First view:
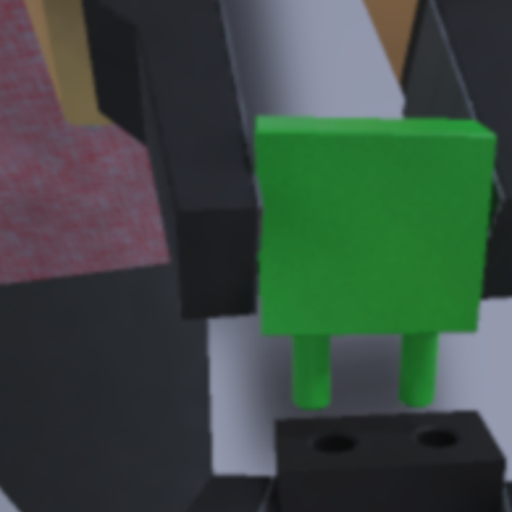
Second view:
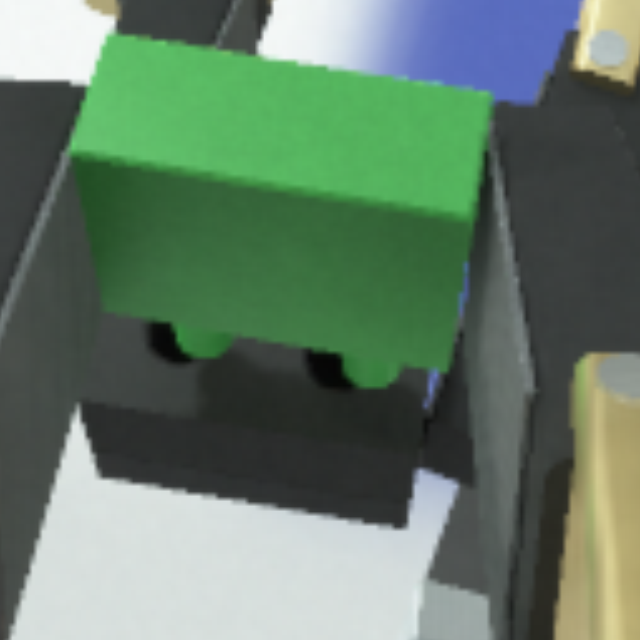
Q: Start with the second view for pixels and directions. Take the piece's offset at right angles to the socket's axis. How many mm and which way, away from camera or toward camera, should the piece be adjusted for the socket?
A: 2.9 mm away from the camera.

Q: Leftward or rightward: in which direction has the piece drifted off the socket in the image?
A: Rightward

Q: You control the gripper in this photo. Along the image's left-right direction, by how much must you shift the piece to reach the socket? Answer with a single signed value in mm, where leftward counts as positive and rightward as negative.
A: +2.6 mm

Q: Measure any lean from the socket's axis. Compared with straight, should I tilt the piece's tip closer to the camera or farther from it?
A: Farther from the camera.

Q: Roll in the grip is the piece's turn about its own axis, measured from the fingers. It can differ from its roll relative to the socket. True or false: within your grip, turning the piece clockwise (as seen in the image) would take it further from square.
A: True
